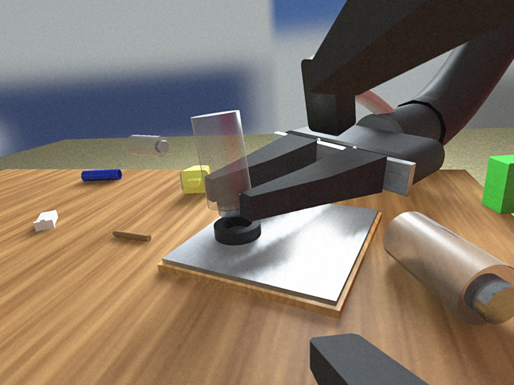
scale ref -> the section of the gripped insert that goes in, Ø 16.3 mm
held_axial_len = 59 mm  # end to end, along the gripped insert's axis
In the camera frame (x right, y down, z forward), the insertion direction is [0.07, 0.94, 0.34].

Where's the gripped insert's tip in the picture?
[232, 213]
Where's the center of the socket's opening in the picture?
[237, 223]
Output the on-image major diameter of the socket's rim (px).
31
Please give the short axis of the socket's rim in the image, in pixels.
13
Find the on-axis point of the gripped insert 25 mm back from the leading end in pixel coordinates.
[225, 173]
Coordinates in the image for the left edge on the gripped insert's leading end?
[219, 215]
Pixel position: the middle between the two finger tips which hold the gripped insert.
[224, 198]
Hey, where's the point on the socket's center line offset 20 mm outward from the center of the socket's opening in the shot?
[233, 192]
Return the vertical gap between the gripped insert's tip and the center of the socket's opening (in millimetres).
6
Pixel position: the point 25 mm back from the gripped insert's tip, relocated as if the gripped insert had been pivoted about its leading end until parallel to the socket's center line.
[228, 173]
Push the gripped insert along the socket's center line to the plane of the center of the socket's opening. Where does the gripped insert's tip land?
[233, 221]
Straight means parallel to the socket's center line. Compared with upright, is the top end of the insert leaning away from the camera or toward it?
away
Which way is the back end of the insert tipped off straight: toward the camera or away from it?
The back end is tipped away from the camera.
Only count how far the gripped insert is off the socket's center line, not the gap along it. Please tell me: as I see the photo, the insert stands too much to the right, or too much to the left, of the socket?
Too much to the left
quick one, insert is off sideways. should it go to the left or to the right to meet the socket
to the right
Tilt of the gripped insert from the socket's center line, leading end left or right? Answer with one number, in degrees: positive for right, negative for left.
+4
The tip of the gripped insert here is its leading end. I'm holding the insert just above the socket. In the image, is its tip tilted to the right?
Yes
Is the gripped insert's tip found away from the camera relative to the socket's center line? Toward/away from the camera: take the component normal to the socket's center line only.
Yes
